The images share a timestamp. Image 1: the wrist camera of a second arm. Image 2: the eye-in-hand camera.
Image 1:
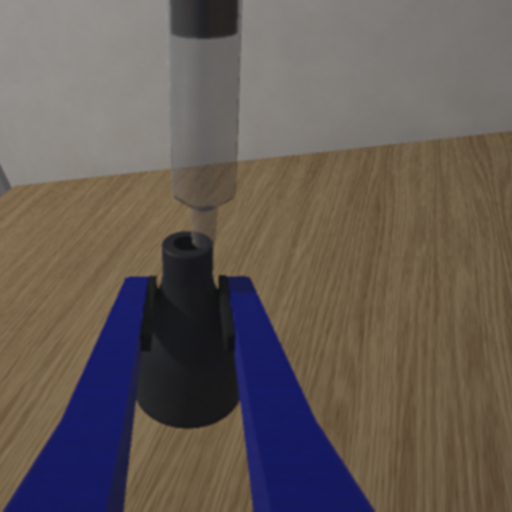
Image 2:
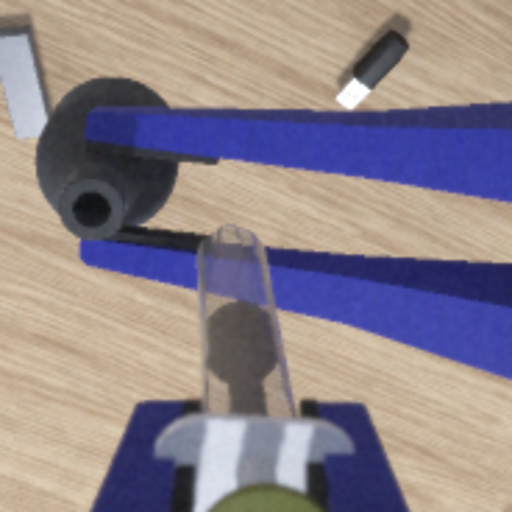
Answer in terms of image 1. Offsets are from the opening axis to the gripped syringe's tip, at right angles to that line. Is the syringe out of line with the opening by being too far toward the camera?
Yes
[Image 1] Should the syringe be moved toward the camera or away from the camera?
away from the camera
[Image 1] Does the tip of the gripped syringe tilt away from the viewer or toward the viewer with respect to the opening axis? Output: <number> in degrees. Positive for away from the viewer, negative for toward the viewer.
2
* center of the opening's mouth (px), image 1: (187, 243)
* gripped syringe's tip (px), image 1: (203, 242)
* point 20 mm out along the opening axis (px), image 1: (187, 174)
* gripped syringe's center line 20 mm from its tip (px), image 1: (204, 153)
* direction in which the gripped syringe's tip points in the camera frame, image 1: [0.01, 0.89, 0.45]
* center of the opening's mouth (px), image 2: (91, 209)
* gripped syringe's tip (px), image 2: (228, 234)
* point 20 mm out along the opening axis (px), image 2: (80, 244)
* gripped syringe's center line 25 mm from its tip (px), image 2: (234, 288)
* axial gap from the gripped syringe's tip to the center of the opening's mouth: 17 mm
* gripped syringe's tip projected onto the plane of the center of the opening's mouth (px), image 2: (227, 205)
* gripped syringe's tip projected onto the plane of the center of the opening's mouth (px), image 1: (203, 308)
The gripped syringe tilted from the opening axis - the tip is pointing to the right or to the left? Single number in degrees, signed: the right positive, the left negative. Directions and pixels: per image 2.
-2
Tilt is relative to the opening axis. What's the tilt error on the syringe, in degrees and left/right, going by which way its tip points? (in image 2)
2° left
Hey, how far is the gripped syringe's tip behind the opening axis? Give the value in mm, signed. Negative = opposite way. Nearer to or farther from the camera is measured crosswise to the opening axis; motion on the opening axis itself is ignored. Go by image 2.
-5
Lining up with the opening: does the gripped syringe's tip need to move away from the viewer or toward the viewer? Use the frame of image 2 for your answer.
away
